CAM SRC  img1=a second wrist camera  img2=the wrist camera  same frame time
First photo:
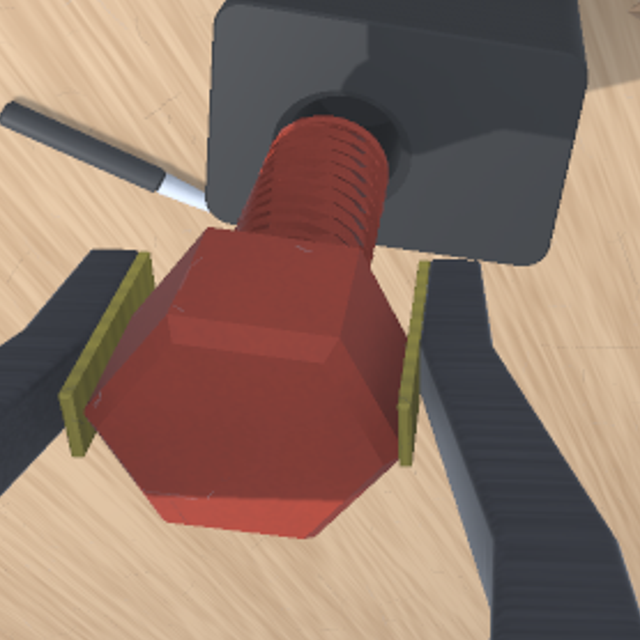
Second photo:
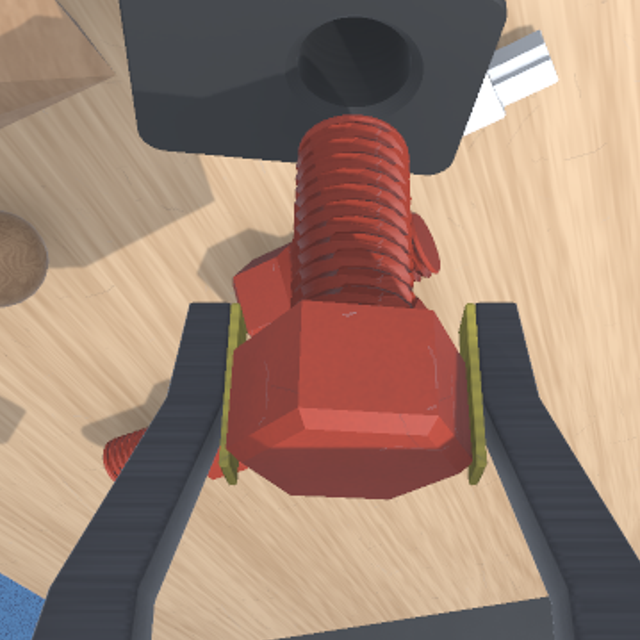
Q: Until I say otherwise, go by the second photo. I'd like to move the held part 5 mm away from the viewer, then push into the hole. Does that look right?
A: Not yet. That move goes the wrong way. Shift the held part 5 mm toward the viewer. Then guide it straight in.
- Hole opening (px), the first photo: (341, 152)
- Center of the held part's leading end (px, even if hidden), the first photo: (329, 166)
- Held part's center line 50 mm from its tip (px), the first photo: (259, 390)
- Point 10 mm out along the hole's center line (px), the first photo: (332, 183)
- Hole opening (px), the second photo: (354, 73)
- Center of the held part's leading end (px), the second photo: (352, 152)
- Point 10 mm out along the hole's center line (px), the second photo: (354, 115)
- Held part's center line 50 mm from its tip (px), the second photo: (352, 412)
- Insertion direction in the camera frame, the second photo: [0.00, -0.90, 0.44]
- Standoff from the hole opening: 13 mm
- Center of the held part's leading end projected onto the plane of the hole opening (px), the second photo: (352, 95)
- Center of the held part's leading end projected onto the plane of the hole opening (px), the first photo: (342, 126)
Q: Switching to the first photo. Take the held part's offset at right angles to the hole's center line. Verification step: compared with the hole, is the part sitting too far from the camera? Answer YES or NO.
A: NO
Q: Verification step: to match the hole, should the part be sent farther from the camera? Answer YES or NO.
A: YES
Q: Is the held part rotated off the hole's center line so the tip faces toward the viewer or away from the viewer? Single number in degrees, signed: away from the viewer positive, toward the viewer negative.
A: -1
